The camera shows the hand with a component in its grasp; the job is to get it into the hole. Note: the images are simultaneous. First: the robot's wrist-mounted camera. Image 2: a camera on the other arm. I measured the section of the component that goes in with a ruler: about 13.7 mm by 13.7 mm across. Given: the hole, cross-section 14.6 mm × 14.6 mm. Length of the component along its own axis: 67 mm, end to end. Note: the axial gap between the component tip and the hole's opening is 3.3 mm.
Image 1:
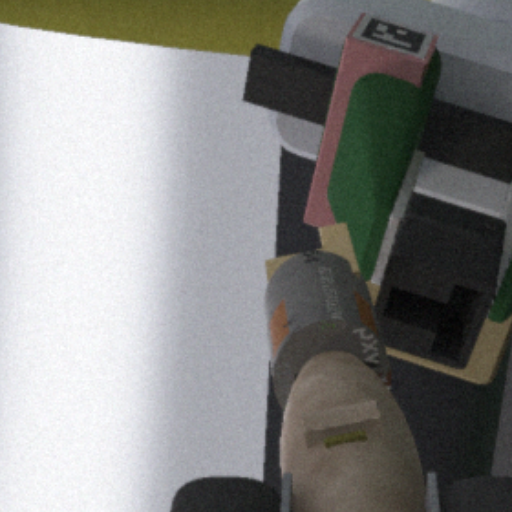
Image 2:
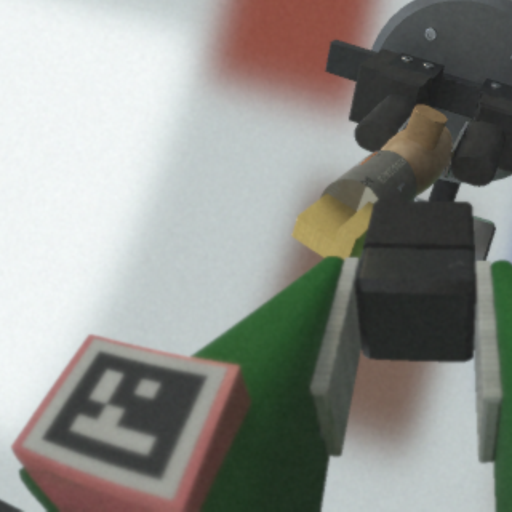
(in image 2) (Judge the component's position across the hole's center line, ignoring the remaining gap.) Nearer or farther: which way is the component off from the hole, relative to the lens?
Farther

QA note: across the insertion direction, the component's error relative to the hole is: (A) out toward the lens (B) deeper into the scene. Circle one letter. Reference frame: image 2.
B

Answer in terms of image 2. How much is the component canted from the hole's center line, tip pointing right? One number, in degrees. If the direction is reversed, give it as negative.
-20

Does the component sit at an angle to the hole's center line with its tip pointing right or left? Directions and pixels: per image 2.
Left

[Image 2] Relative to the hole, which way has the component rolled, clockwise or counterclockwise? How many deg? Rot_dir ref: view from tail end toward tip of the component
Counterclockwise, 21 degrees
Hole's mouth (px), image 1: (428, 314)
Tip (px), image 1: (309, 265)
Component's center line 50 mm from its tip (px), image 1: (352, 478)
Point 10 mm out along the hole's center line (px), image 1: (419, 348)
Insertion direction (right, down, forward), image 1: [0.21, -0.58, 0.79]
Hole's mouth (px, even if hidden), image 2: (423, 241)
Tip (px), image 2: (320, 244)
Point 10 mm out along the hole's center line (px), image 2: (425, 213)
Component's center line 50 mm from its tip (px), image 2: (415, 157)
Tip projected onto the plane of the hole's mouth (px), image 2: (316, 254)
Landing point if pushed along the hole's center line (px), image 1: (314, 255)
